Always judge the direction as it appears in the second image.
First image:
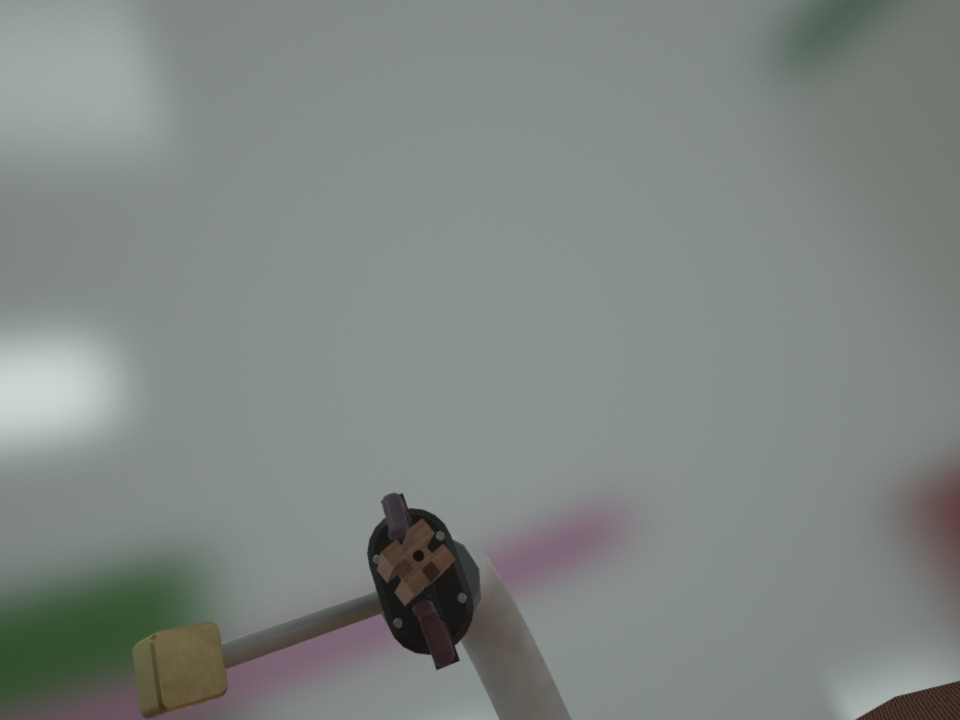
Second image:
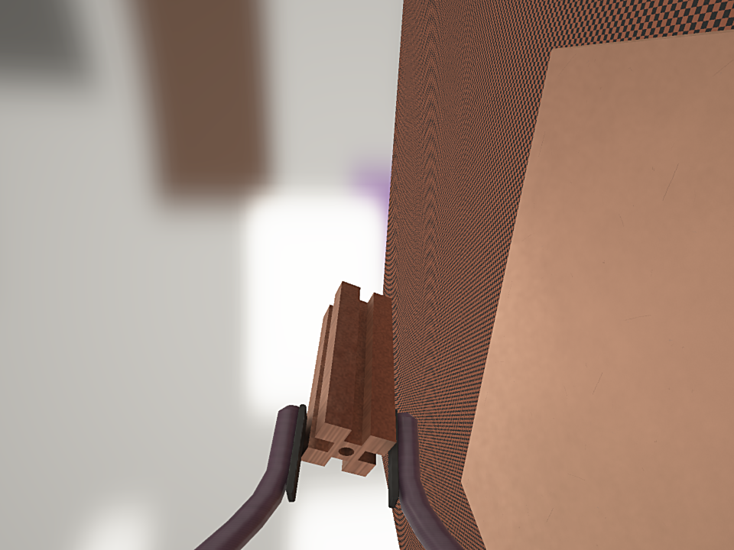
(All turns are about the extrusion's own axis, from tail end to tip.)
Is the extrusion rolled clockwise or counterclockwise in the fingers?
Clockwise
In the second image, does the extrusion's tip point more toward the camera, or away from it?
Away
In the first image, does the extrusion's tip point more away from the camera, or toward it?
Toward
